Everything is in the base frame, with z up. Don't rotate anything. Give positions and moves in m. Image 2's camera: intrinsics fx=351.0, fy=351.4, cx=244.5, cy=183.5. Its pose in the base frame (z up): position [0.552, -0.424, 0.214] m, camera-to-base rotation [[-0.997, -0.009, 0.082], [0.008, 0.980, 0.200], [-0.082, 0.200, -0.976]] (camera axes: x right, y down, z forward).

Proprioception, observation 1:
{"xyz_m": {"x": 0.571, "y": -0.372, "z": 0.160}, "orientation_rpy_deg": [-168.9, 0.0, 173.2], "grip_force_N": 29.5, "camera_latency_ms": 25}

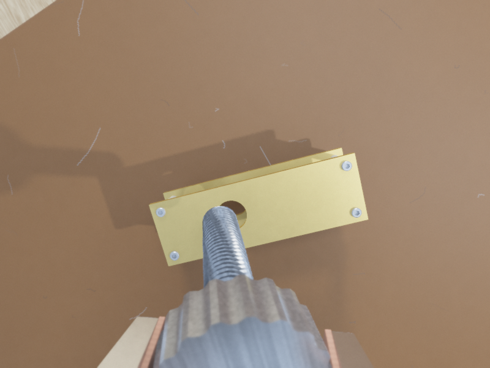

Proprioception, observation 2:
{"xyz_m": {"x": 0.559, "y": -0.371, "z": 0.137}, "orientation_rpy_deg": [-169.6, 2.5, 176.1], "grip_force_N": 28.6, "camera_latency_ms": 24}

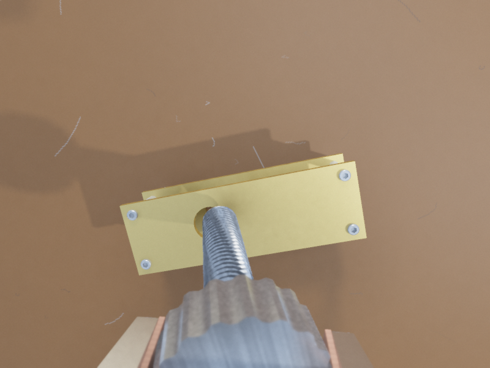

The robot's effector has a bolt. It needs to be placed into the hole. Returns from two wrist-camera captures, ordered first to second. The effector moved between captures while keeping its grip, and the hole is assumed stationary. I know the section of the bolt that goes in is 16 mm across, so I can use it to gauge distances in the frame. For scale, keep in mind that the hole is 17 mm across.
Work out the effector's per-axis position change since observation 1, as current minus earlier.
{"x": -0.012, "y": 0.001, "z": -0.023}

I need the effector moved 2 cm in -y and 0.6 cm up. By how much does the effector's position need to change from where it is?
{"x": 0.000, "y": -0.020, "z": 0.006}
